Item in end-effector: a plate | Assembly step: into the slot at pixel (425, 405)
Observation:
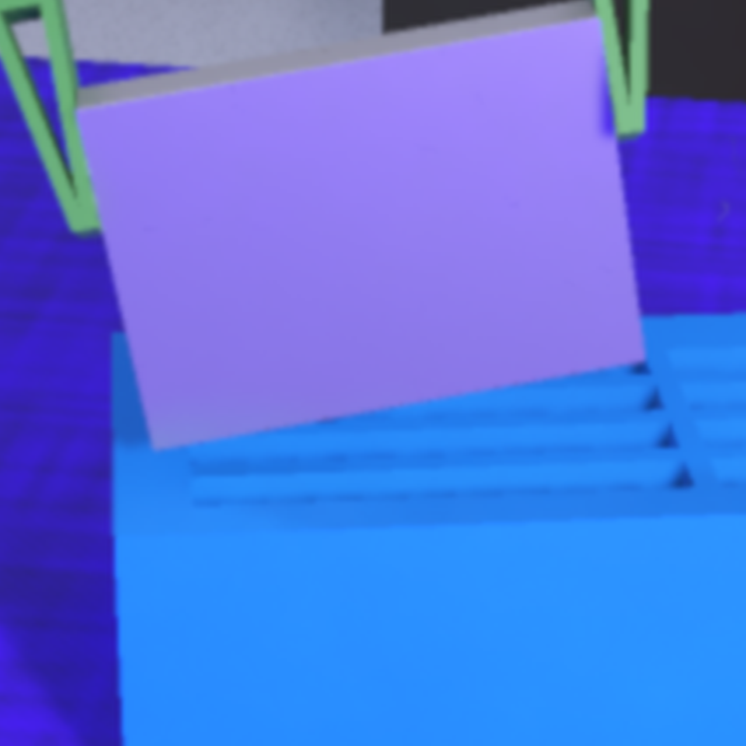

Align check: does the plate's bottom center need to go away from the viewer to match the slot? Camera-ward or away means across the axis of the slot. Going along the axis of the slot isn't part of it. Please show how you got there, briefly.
Bottom at (398, 394), slot at (425, 405)
Gap along the axis ≈ 9.4 mm
Pushed straight in, it lands at (397, 463)
Its miss has a component of 58.3 px toward the viewer
Scale that way ≈ 3.6 px/mm
Offset = 58.3 / 3.6 = 16.2 mm
Answer: Yes
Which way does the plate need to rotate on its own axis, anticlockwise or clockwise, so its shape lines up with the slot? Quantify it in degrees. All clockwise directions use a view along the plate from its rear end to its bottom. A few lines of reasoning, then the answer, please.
Across its bottom, its midline runs from (153, 439) to (641, 349)
Matched to the slot, that would run from (153, 439) to (640, 349)
So it's rolled about 0°
Answer: 0°
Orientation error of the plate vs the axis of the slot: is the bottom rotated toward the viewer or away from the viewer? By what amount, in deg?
Away, 2°
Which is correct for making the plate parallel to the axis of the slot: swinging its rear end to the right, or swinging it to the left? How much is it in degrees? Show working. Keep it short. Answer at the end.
Bottom at (398, 394)
30 mm back along its center line: (357, 167)
If it were straight, that would be at (400, 161)
The difference has a component of 42.9 px to the left
At about 8.64 px/mm, that's 42.9 / 8.64 = 5.0 mm
Its rear end leans asin(5.0 / 30) = 10° that way, so its bottom points to the right
Answer: Right, 10°
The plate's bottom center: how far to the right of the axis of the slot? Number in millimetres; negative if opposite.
-3.4
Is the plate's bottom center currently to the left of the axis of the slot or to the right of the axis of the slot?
Left
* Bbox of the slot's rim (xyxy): [185, 385, 665, 426]
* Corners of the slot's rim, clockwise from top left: (185, 400), (655, 385), (665, 410), (186, 426)
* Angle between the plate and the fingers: 28°
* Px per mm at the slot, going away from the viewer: 3.5
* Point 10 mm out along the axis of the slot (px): (426, 333)
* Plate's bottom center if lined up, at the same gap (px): (426, 338)
